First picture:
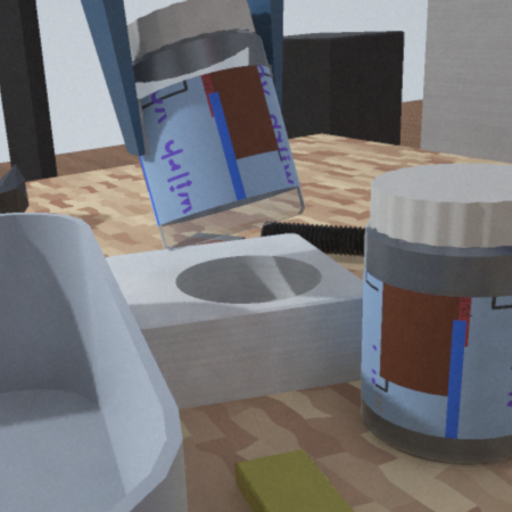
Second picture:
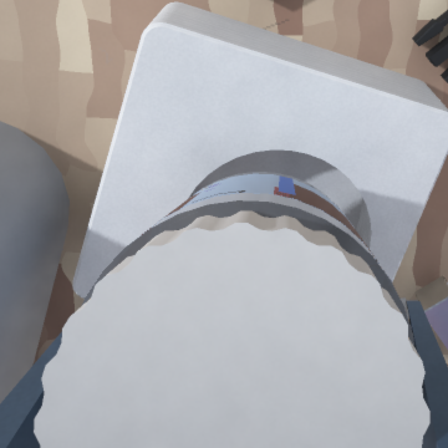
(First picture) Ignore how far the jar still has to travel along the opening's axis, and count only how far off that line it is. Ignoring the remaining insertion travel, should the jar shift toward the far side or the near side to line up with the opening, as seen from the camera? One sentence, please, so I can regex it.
It should shift toward the far side.

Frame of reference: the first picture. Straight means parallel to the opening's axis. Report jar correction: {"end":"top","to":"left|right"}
{"end":"top","to":"right"}

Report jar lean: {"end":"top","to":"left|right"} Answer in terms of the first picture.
{"end":"top","to":"left"}

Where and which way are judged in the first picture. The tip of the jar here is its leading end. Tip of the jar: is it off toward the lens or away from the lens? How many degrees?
Toward the lens, 16.3°

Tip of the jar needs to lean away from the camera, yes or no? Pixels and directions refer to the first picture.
Yes

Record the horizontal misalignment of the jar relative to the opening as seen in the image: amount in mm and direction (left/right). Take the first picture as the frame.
4.0 mm left

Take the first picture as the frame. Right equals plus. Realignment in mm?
4.0 mm
